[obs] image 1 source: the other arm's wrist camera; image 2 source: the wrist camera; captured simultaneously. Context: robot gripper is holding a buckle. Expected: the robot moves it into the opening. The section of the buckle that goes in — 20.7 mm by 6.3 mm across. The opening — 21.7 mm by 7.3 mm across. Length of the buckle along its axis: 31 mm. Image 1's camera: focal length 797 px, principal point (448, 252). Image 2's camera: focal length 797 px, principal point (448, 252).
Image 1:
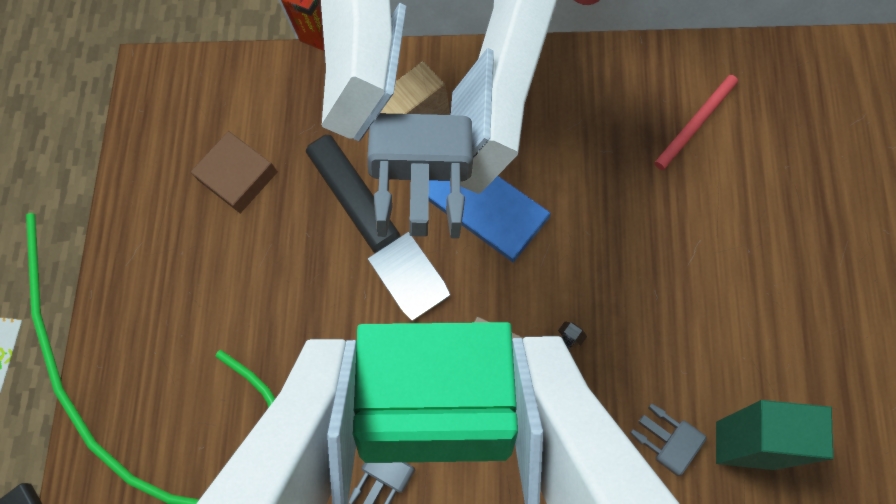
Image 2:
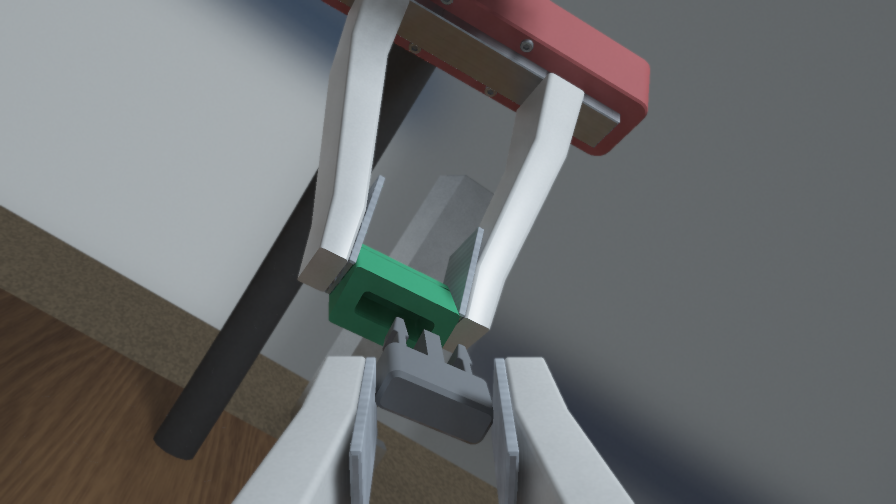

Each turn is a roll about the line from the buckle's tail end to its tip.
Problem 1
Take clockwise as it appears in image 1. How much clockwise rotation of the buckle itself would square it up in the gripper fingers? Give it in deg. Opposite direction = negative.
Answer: 27.1
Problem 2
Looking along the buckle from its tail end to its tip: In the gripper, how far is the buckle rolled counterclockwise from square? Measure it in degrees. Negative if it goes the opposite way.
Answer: -27.1
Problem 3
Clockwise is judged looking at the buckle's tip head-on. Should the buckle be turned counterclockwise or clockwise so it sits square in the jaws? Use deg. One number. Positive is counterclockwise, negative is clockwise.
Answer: -27.1
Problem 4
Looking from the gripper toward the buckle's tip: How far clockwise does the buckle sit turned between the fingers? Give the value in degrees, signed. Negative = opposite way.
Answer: 27.1
